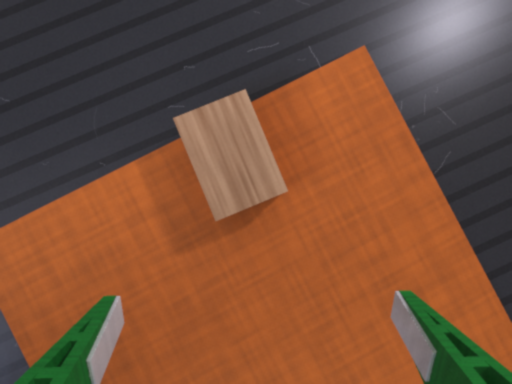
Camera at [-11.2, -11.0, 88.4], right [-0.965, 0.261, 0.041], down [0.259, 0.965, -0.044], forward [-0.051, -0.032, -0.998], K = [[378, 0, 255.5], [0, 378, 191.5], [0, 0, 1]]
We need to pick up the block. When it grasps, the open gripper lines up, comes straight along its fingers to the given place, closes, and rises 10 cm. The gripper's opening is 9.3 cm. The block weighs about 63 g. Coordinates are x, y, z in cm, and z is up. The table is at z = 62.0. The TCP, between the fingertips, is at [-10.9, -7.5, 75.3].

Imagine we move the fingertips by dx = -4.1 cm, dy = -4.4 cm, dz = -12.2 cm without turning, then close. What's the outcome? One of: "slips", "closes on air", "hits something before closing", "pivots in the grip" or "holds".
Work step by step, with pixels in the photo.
Open fingertips: [223, 180] and [360, 179]
Their height above the table: 1.0 cm
Way in: a finger hits the block at [214, 203].
Answer: hits something before closing

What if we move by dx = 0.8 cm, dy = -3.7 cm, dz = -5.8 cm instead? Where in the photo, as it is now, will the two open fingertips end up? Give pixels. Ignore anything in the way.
[124, 210] and [310, 208]

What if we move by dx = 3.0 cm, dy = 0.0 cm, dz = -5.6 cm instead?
[97, 296] and [289, 292]

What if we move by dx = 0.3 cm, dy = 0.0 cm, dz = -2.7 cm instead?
[136, 293] and [360, 289]
